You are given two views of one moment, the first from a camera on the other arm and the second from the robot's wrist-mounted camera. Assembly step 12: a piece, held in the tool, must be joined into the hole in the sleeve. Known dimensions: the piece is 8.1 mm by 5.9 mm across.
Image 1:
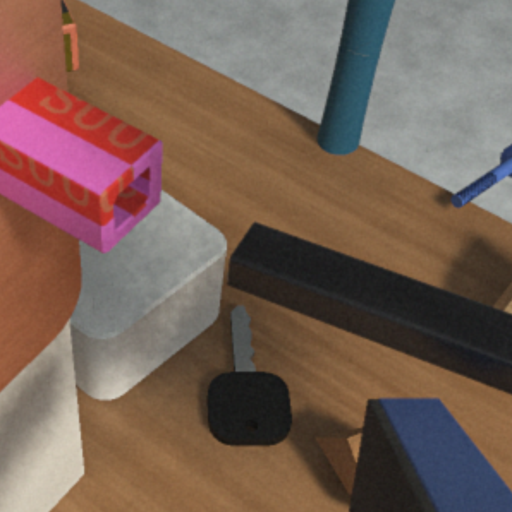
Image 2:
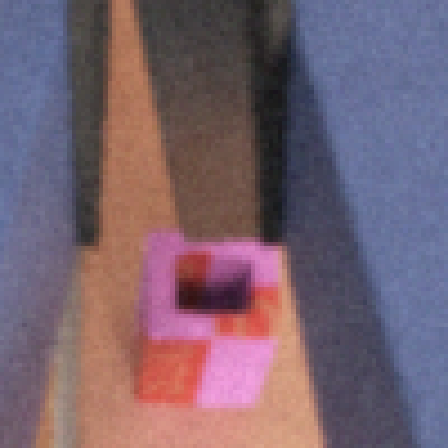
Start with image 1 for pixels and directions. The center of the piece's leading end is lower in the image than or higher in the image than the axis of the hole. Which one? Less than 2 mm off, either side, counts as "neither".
neither

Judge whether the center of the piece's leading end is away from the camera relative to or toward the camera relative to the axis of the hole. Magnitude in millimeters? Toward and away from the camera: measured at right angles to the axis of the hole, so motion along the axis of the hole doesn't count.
Away, 0.4 mm

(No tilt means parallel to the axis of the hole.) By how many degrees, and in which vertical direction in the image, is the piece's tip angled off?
7.6° down

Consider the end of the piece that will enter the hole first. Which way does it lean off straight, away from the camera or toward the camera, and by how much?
Toward the camera, 4.0°
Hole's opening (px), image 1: [133, 199]
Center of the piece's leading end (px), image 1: [240, 253]
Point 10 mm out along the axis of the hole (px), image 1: [190, 230]
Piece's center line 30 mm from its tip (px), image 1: [453, 332]
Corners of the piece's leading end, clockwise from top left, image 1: [255, 218], [251, 250], [226, 288], [228, 257]
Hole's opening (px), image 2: [213, 282]
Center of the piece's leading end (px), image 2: [223, 214]
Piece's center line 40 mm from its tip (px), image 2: [195, 20]
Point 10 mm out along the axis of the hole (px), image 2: [222, 246]
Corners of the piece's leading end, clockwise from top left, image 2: [181, 186], [264, 184], [266, 242], [181, 244]
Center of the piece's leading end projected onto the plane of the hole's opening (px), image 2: [207, 282]
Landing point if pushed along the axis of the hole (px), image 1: [136, 196]

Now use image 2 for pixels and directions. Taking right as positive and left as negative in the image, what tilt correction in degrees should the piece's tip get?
-7.7°

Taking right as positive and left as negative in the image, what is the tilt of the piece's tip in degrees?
7.7°
